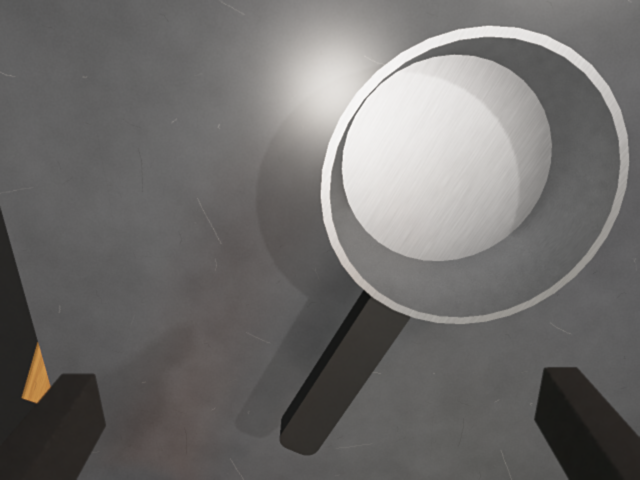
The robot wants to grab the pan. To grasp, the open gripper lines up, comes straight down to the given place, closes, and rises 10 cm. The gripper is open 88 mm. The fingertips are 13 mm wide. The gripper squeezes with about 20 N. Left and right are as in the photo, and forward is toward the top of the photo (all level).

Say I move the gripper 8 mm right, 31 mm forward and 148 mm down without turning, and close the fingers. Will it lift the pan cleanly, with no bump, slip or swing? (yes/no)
no

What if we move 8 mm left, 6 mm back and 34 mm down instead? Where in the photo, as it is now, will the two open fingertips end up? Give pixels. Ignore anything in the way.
(123, 334) and (451, 330)

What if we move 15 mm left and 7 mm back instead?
(31, 427) and (459, 421)
